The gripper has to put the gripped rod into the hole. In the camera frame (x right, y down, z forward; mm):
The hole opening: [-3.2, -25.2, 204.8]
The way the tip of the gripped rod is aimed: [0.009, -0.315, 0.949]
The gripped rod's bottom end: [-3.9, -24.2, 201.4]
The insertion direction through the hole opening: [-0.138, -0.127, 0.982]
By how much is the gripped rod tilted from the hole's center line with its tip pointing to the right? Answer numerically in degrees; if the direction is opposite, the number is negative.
+8

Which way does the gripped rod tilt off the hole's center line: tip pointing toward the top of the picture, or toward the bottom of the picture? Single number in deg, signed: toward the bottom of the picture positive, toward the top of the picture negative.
-11

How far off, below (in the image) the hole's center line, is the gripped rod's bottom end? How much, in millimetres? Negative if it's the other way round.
+1

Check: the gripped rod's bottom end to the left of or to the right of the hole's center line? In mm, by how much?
1 mm left
